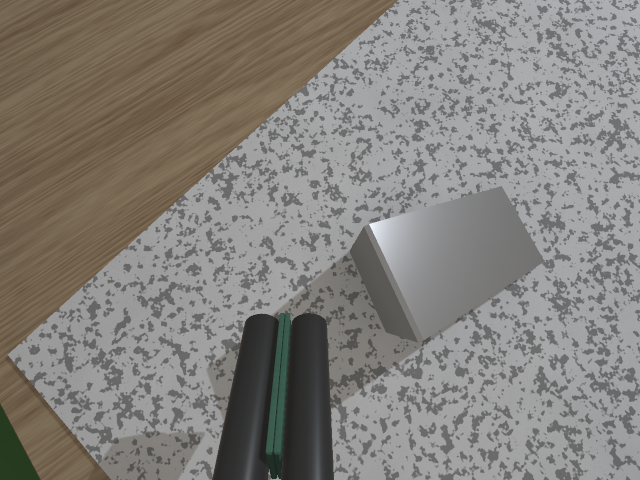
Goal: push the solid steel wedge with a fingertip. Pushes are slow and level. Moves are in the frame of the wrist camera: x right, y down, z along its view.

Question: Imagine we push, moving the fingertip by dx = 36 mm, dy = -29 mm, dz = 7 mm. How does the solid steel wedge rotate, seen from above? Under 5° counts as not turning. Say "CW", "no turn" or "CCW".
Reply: CW

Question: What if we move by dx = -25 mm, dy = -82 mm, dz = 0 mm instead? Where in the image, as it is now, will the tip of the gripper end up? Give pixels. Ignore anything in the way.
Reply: (212, 90)

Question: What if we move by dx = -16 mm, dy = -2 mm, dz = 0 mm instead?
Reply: (241, 321)
